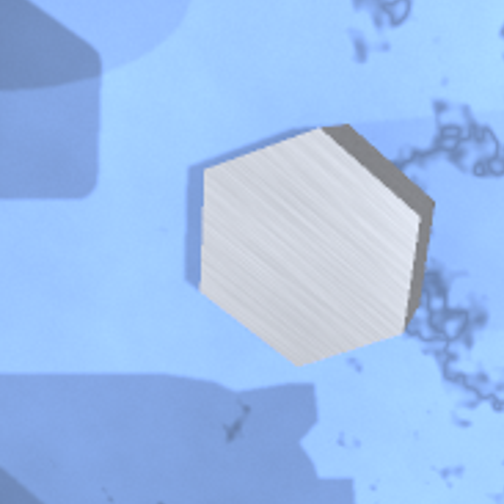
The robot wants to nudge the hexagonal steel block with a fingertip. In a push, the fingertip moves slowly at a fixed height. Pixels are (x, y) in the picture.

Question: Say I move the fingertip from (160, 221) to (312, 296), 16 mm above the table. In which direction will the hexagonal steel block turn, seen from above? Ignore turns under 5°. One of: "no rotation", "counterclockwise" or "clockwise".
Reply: counterclockwise
